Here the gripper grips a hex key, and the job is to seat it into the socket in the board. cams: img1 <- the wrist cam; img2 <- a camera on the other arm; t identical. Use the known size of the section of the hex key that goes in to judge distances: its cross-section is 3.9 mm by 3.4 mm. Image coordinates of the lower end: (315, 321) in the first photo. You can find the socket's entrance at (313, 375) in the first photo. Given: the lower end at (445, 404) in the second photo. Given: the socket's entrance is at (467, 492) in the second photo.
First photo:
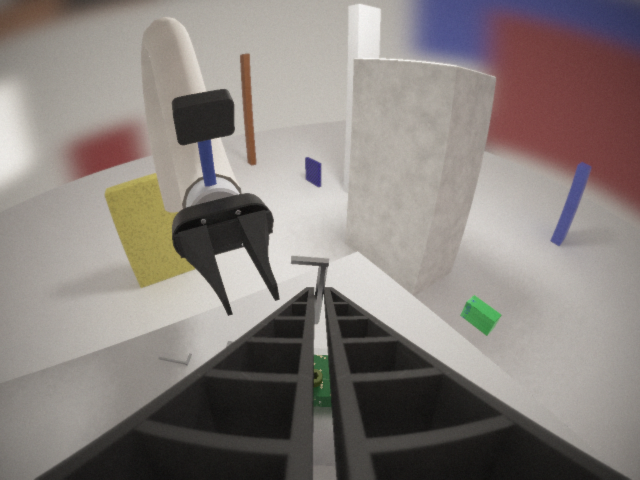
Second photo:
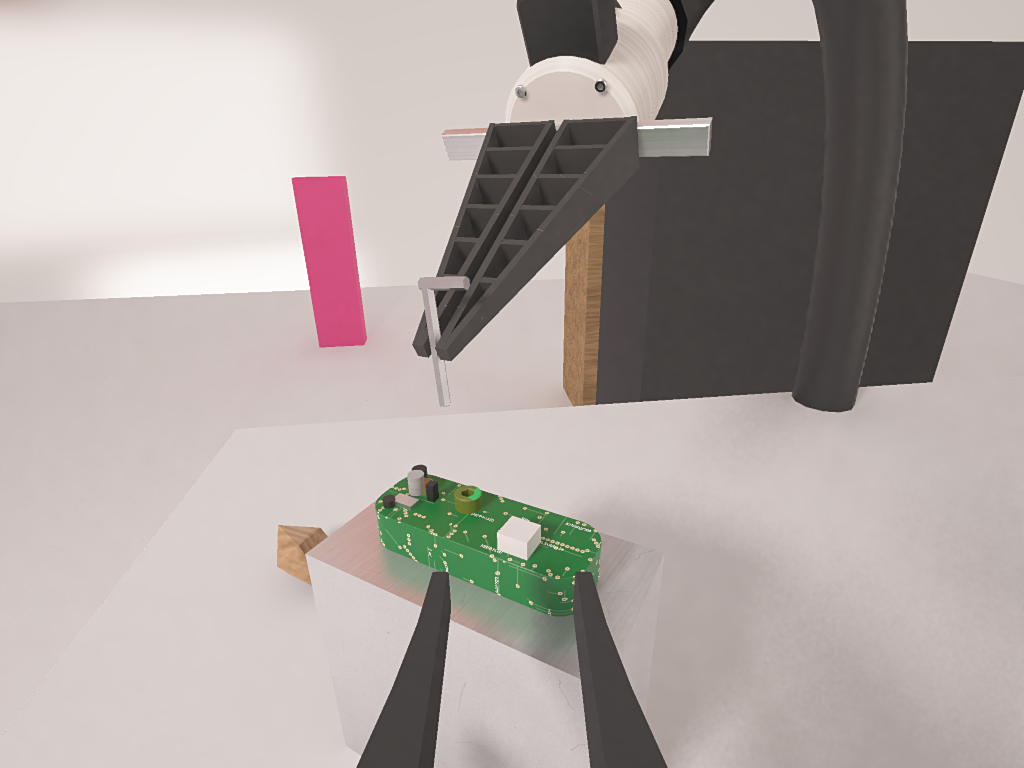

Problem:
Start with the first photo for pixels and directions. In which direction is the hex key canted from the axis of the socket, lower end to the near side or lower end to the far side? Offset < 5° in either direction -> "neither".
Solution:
neither
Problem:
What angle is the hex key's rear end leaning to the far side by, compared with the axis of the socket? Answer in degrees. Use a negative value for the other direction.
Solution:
-1
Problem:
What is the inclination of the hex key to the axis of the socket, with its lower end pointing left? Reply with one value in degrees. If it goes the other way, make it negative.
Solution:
5
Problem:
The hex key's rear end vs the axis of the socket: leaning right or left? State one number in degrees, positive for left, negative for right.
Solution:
-5
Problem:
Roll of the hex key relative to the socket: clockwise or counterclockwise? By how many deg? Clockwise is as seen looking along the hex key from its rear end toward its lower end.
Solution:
Hard to tell from this view: probably between 20° clockwise and 9° counterclockwise. I'd look again from closer, or from another side.
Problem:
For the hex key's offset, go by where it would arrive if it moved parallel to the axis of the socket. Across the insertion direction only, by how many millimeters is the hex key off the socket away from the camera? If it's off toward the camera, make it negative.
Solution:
+8.9 mm
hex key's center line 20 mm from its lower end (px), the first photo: (319, 293)
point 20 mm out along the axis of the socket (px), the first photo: (313, 356)
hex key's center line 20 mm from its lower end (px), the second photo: (436, 343)
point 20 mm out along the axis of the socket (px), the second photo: (464, 442)
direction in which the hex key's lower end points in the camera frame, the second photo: [0.10, 0.93, 0.34]
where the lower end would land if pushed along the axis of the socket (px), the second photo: (452, 505)
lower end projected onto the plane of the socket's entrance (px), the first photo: (315, 362)
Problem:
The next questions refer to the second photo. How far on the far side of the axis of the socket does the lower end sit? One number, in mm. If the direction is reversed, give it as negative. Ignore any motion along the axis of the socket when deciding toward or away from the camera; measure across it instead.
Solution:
-7.1
